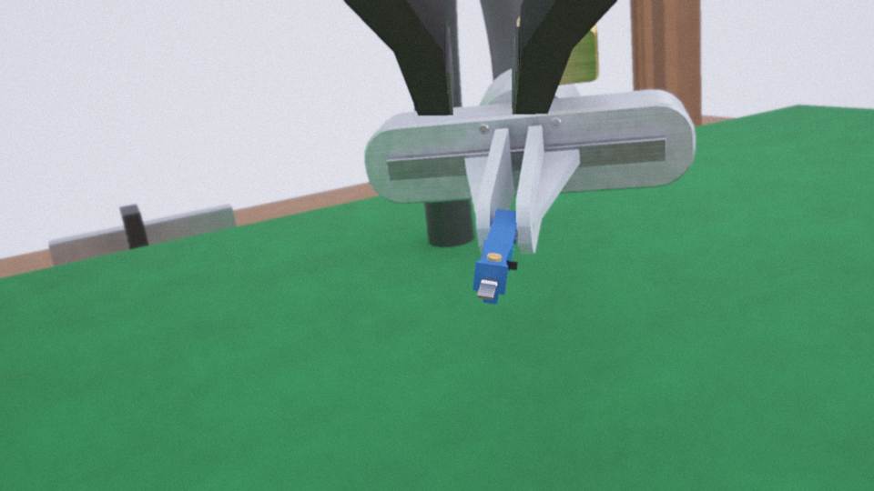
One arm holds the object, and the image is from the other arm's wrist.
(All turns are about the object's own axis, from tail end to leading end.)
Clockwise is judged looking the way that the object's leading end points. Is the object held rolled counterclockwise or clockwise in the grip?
Counterclockwise
